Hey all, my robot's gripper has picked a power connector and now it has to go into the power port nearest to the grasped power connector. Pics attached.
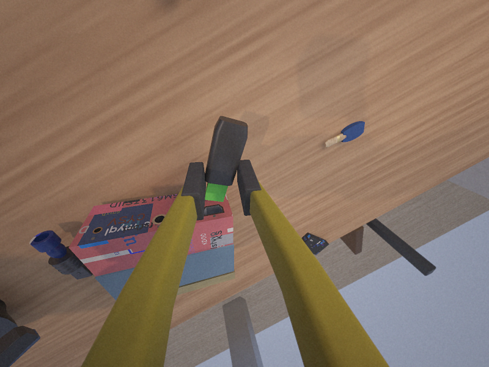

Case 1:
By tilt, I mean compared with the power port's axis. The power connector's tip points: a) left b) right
a
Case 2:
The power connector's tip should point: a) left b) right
b
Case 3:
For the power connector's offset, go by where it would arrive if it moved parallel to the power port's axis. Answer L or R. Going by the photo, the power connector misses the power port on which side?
R
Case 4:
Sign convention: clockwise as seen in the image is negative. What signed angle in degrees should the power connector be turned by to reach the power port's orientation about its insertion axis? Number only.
8
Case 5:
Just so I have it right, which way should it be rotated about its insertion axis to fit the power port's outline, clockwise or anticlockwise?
Anticlockwise
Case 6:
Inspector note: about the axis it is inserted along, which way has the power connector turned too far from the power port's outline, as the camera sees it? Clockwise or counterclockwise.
clockwise
